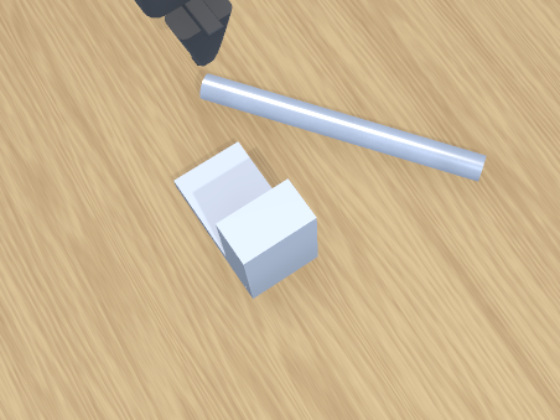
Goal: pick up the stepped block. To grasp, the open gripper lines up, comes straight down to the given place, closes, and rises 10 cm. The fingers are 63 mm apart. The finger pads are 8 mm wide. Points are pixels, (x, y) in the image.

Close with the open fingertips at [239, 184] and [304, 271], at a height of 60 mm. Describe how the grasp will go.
It's held firmly, and lifts cleanly.
